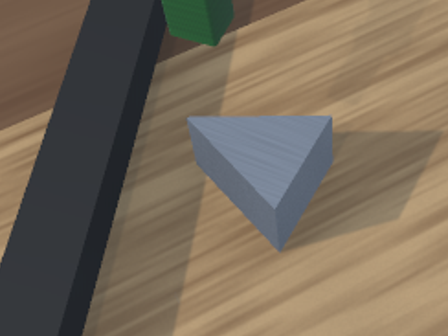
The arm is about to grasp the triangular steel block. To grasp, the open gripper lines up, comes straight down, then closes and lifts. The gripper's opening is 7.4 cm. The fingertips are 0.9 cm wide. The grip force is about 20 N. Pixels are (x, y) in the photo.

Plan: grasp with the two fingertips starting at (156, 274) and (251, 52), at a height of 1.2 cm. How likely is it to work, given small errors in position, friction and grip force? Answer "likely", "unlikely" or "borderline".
likely
